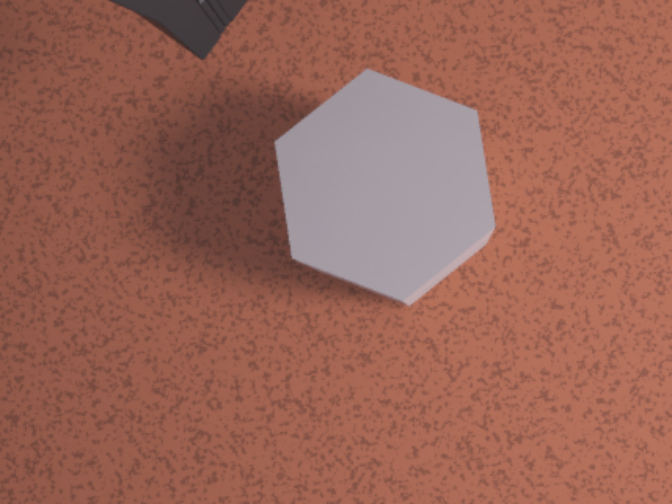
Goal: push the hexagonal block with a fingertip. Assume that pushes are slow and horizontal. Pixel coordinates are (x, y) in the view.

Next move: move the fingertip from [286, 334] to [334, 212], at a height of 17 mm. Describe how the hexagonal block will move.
It slides, and turns clockwise by about 20° (seen from above).
